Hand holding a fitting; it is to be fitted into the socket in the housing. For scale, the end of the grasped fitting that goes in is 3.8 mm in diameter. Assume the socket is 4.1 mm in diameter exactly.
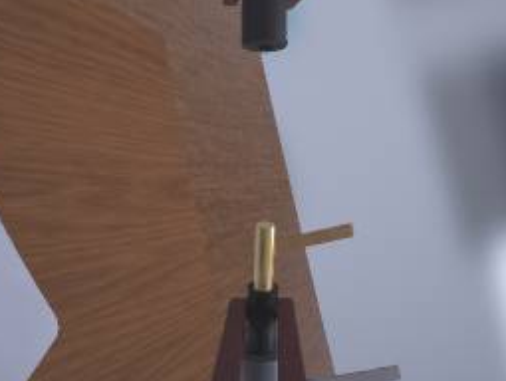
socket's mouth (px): (264, 47)
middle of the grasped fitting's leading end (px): (265, 224)
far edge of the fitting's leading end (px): (265, 221)
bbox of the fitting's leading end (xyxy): [255, 221, 275, 228]
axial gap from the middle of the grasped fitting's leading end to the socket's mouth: 35 mm
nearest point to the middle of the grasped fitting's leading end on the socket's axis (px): (265, 223)
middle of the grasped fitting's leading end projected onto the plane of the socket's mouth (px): (264, 43)
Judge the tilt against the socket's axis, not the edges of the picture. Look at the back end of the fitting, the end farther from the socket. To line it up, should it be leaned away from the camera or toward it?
Toward it
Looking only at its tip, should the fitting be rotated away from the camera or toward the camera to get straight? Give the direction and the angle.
Away from the camera, 15°
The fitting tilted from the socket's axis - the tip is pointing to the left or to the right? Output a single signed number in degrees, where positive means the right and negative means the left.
3
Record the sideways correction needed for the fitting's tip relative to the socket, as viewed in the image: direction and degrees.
Left, 3°
